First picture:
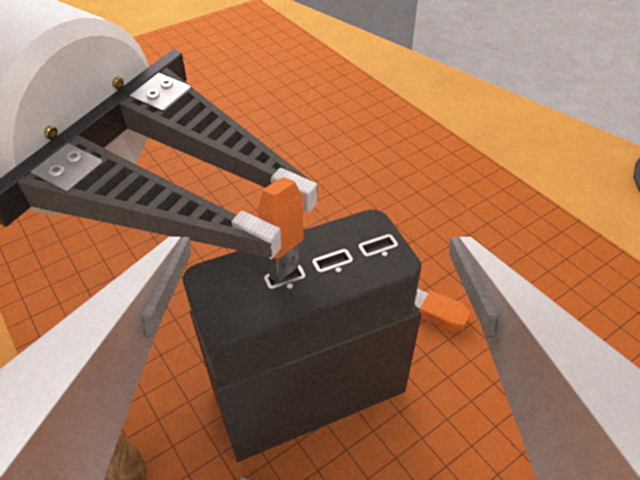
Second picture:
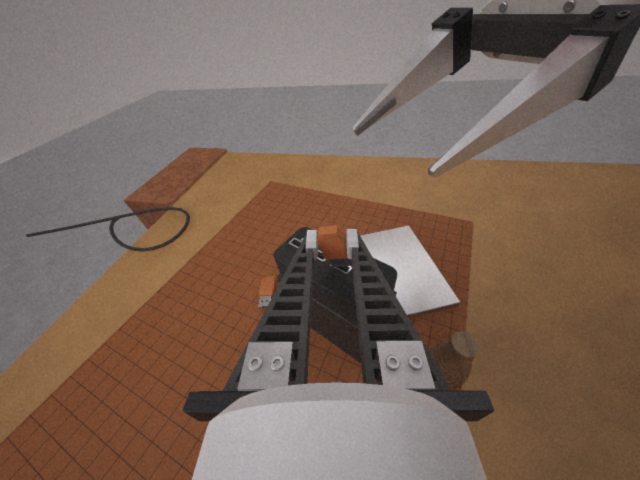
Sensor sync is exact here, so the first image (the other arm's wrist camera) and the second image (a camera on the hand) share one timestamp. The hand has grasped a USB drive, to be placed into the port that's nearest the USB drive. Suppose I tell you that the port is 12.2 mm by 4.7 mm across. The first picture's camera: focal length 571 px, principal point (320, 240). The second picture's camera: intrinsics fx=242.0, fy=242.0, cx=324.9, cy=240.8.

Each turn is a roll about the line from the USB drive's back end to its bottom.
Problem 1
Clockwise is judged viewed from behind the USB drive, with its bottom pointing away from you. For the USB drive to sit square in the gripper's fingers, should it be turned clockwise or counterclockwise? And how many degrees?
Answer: counterclockwise, 5 degrees
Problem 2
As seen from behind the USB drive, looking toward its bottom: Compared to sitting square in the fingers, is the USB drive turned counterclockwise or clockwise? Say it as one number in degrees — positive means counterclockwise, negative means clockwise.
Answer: -5
